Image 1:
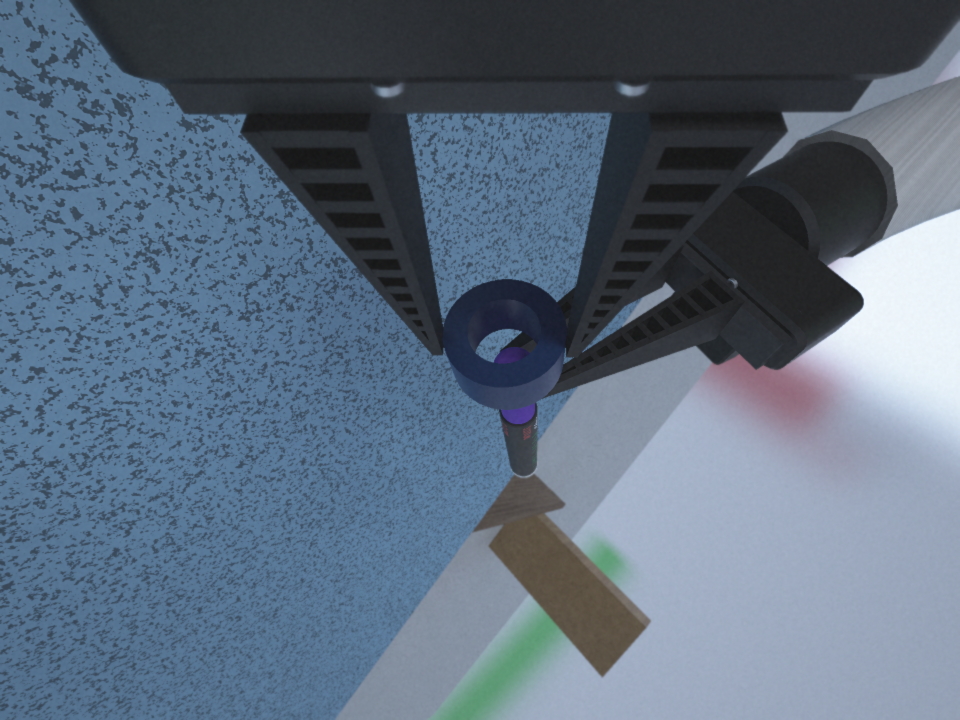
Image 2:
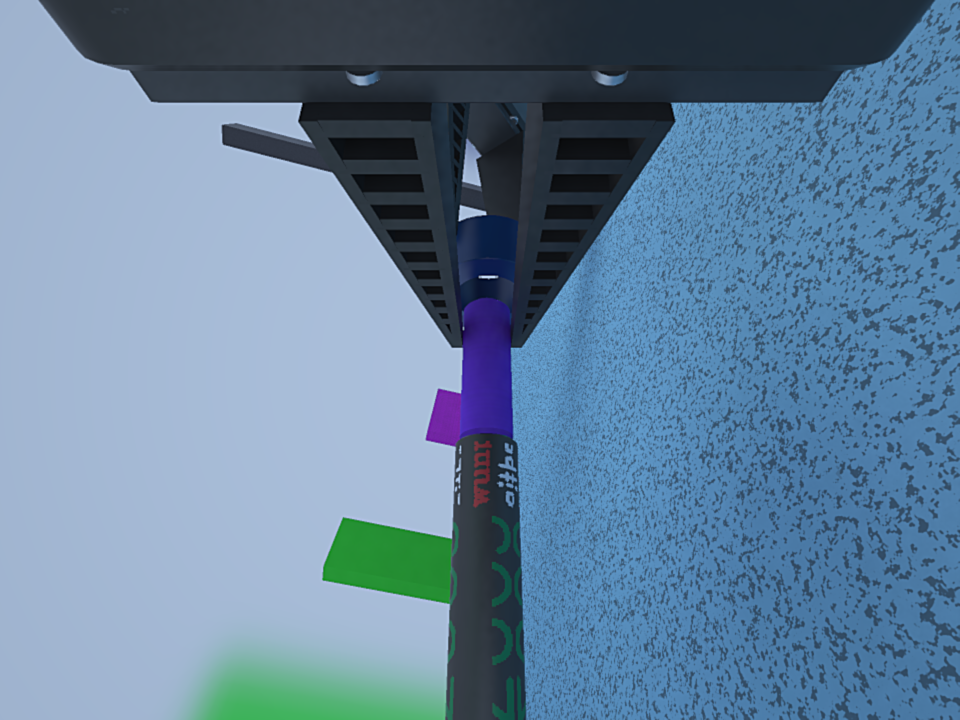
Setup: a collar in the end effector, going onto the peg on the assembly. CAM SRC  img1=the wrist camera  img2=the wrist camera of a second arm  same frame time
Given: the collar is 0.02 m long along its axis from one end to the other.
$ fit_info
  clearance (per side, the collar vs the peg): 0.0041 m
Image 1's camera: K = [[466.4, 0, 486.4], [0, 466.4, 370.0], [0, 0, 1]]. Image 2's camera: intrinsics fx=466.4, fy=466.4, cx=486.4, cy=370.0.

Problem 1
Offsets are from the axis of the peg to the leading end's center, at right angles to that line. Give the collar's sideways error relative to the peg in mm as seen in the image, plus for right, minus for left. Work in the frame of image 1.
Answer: -2.2 mm
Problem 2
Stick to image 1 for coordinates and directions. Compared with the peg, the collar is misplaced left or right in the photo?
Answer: Left
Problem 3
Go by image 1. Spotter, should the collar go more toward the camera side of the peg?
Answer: No
